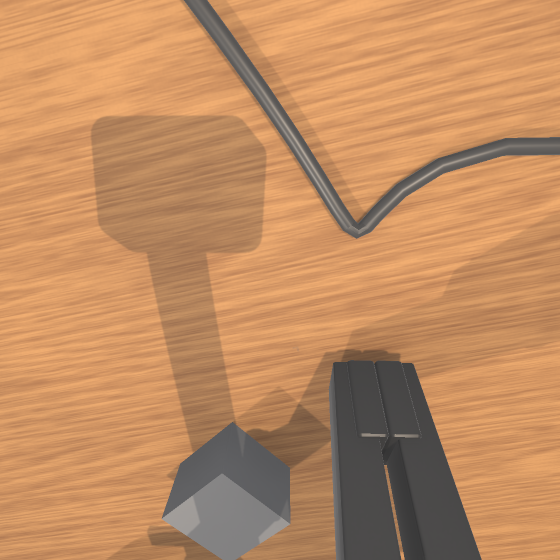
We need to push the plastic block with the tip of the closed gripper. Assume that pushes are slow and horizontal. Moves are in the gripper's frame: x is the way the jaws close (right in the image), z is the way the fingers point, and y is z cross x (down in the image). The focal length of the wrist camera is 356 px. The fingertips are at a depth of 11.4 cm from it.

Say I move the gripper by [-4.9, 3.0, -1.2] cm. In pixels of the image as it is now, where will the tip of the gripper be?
[221, 452]

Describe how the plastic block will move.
It slides, and turns counterclockwise by about 45° (seen from above).

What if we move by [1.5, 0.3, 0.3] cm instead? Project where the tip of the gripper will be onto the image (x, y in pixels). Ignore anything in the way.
[412, 376]
